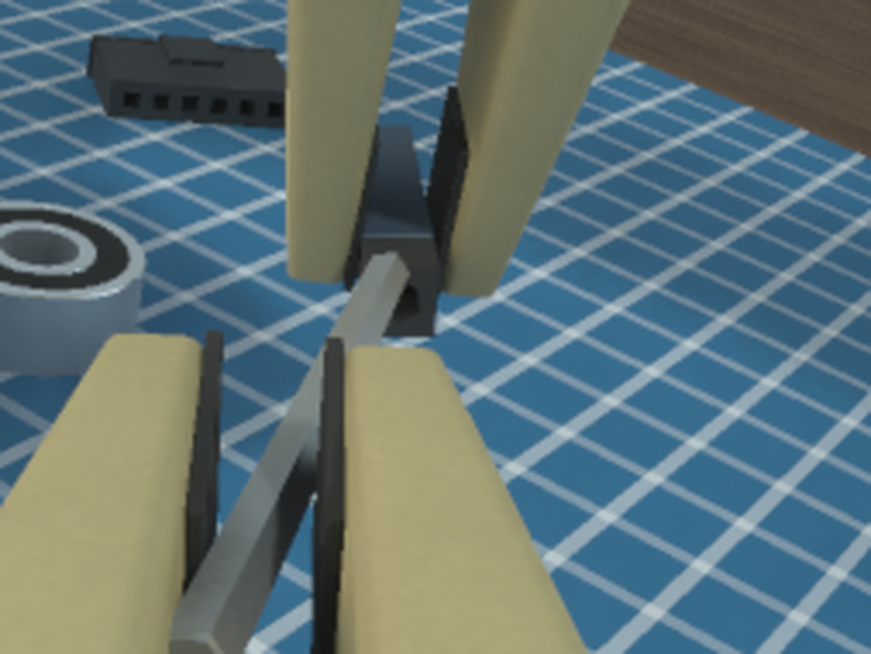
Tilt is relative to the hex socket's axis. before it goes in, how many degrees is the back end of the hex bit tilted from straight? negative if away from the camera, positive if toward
+17°
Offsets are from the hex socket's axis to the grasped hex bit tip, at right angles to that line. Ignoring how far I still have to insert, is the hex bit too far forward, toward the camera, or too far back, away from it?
It's too far forward.
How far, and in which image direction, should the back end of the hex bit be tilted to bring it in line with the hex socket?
7° to the right
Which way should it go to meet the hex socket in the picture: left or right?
Right
